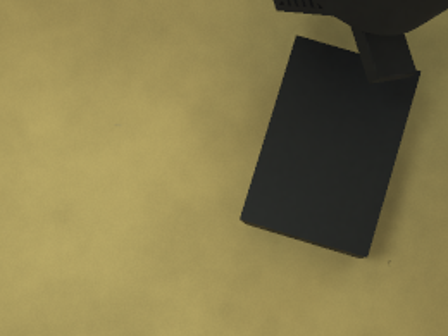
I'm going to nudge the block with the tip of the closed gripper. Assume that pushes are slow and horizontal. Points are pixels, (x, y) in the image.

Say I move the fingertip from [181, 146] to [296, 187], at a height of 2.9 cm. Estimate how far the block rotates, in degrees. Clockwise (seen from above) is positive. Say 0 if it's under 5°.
-37
